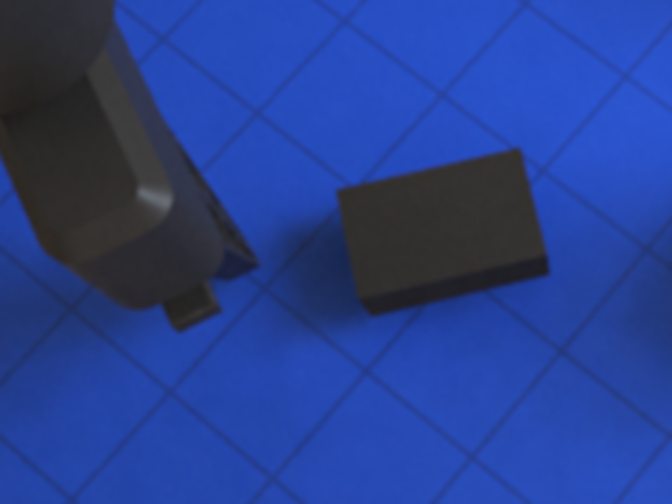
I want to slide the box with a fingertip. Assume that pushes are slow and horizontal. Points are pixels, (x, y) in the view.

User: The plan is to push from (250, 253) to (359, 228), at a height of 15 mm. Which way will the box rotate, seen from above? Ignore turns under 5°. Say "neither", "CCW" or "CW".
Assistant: neither
